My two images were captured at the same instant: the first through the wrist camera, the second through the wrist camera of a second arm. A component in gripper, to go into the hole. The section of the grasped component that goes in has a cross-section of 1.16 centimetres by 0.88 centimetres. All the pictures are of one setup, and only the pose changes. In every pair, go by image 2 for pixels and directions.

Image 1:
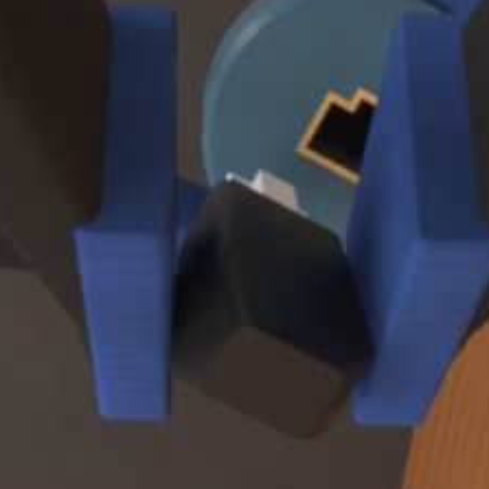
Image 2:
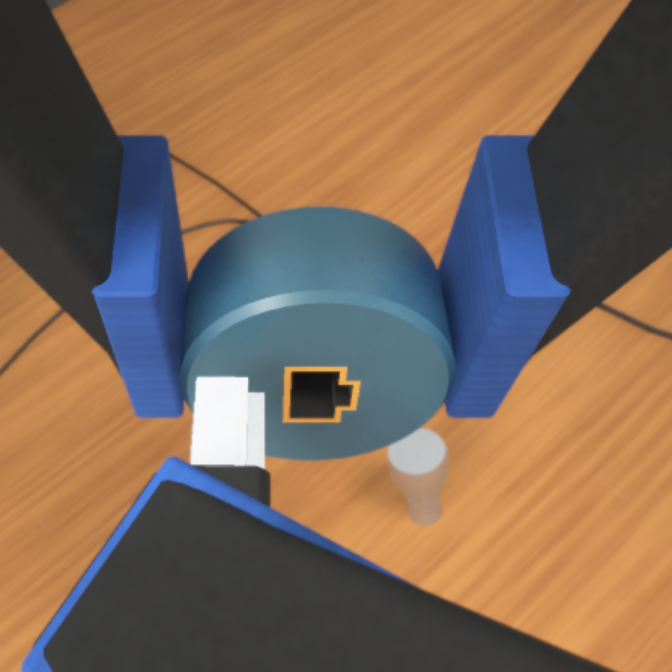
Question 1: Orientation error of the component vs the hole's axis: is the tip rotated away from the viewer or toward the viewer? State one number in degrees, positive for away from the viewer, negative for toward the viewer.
0.4

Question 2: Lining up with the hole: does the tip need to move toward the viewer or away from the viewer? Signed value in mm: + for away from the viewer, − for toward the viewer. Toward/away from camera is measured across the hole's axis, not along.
8.8

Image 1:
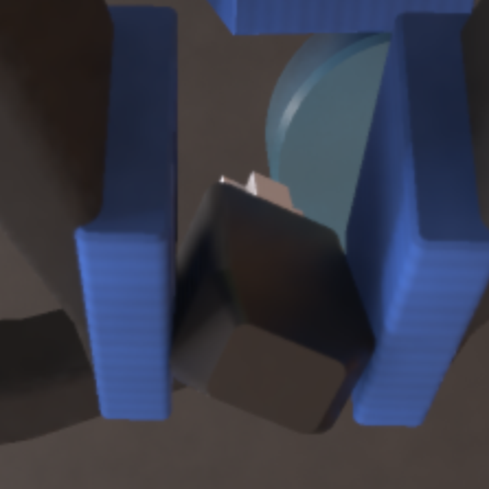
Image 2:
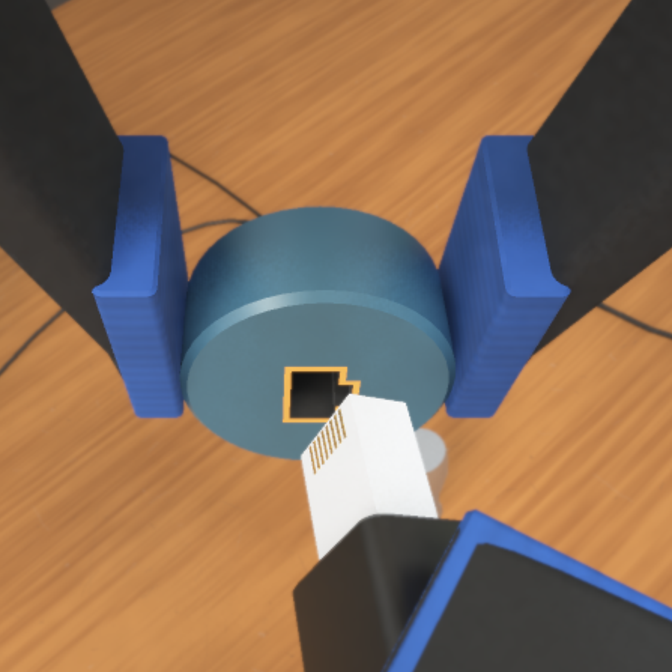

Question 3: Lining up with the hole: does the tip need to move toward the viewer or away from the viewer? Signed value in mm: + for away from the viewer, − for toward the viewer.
24.8

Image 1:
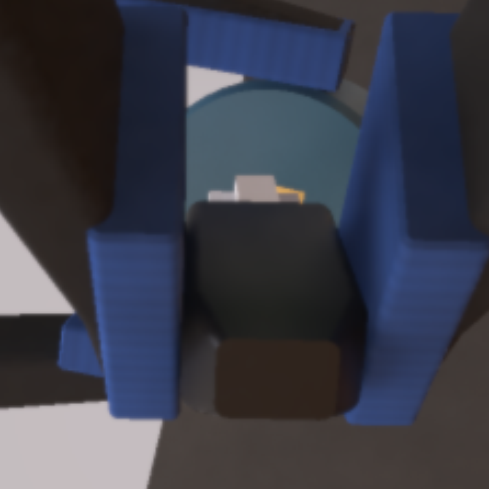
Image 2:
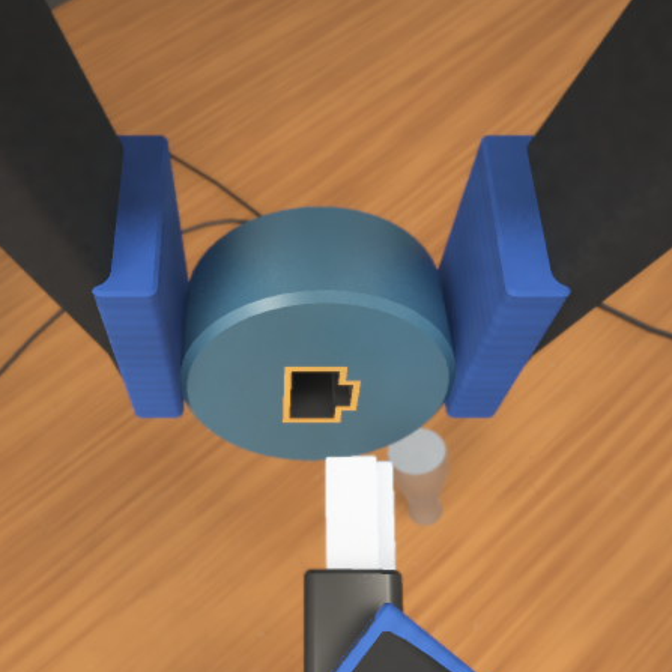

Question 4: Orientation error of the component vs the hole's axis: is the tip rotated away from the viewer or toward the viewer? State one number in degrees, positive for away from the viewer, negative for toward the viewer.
-19.2
